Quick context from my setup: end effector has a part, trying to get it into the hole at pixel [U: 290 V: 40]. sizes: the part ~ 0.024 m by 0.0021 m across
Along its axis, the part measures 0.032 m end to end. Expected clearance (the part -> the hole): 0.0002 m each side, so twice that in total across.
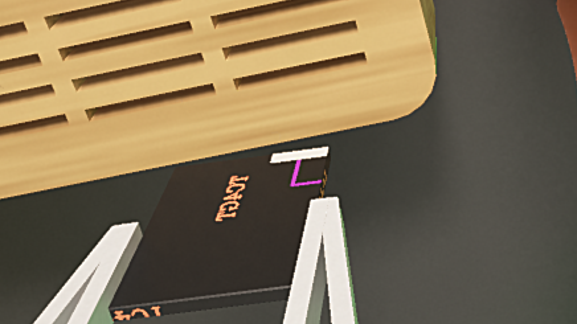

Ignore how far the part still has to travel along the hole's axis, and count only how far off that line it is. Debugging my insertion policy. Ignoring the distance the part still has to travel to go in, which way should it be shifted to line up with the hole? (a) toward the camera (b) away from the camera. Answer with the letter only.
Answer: a

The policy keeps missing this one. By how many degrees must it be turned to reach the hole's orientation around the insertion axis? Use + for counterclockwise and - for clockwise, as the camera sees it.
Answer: 4°

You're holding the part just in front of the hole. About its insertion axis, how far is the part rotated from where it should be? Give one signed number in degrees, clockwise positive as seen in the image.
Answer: +4°
